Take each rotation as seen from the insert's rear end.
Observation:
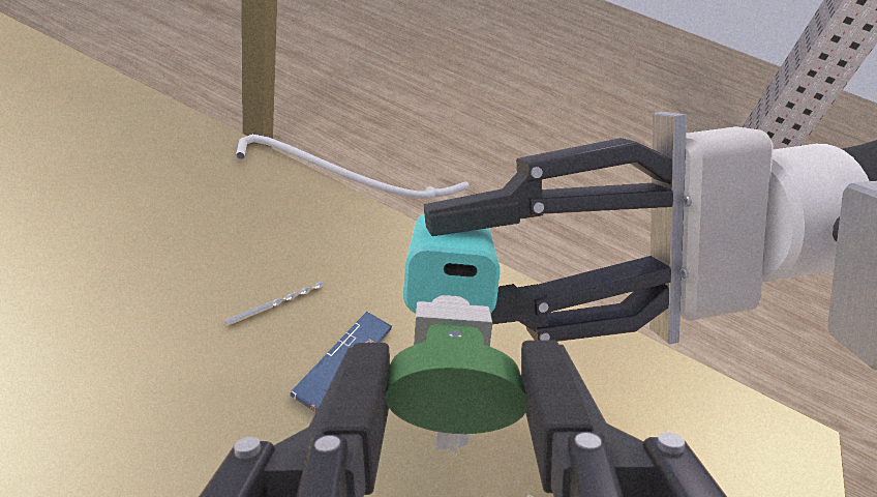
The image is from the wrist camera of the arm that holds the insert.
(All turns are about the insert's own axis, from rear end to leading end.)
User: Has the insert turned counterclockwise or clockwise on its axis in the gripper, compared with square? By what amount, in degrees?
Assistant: clockwise, 6 degrees
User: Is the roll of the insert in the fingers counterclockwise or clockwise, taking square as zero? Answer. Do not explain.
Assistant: clockwise
